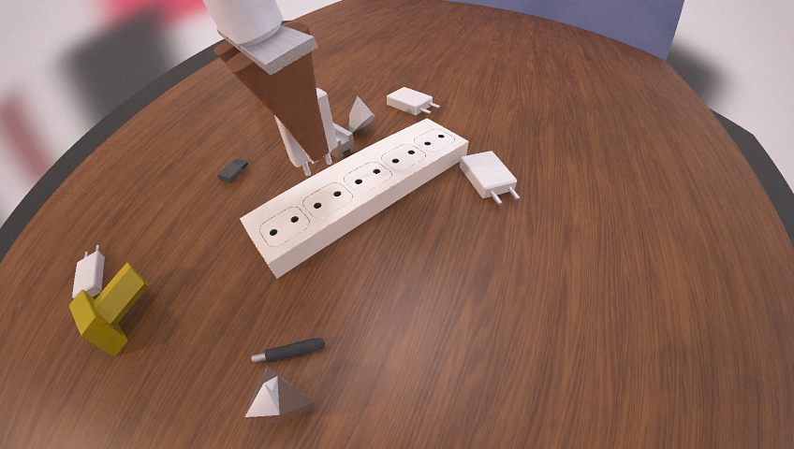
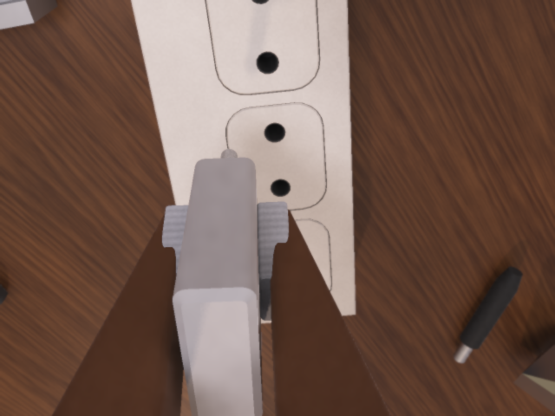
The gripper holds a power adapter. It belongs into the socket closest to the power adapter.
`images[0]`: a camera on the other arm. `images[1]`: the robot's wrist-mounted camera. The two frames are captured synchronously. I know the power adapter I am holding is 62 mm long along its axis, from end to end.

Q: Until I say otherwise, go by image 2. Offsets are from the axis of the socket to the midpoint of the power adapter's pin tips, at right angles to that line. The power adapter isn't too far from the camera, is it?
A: No, it isn't.
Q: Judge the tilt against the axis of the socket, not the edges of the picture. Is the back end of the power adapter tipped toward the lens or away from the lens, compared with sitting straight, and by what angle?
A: Away from the lens, 3°
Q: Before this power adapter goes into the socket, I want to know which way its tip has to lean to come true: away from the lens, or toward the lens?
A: Away from the lens
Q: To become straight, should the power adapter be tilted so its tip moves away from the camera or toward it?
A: It should be tilted so its tip moves away from the camera.
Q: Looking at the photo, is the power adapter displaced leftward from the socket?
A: Yes
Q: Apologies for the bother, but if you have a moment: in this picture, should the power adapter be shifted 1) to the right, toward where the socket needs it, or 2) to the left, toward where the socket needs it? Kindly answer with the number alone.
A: 1
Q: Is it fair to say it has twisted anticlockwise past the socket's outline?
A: No
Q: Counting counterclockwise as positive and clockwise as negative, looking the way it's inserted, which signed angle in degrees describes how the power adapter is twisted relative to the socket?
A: -4°
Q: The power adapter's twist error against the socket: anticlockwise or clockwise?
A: The twist error is clockwise.
